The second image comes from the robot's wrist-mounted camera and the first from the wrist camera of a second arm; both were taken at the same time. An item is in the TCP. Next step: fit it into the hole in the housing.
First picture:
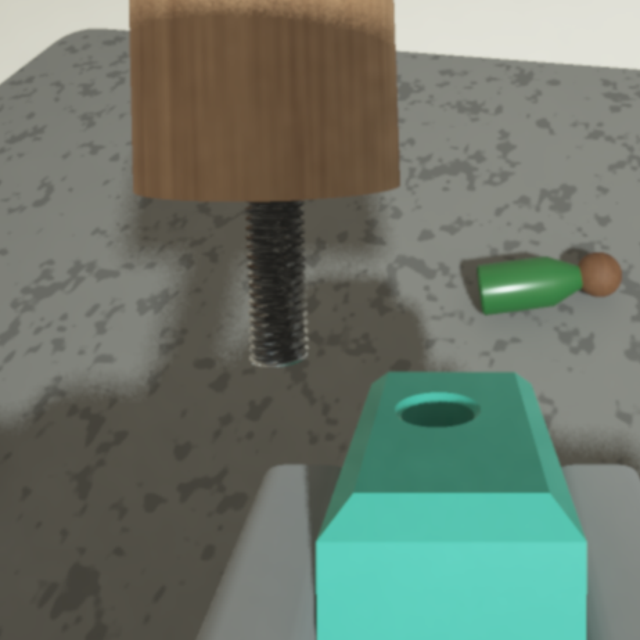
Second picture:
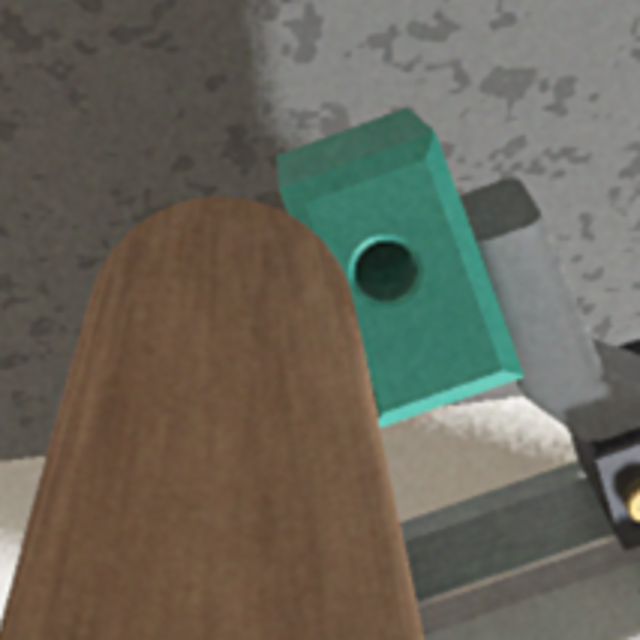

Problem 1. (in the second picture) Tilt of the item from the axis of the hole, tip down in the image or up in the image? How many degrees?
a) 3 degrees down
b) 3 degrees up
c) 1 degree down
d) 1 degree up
b
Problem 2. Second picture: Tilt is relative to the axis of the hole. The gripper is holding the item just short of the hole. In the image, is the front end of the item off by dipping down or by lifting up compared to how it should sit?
up
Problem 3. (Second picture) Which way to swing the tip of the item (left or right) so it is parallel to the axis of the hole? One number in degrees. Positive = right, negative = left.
1
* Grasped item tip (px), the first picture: (279, 357)
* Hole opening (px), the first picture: (437, 408)
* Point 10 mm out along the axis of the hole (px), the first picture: (437, 304)
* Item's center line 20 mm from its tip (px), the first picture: (273, 165)
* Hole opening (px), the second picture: (385, 272)
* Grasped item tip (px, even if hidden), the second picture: (222, 277)
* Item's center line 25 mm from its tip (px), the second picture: (220, 352)
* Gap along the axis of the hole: 2.9 mm
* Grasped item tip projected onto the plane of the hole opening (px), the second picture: (223, 271)
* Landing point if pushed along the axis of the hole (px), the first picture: (279, 385)
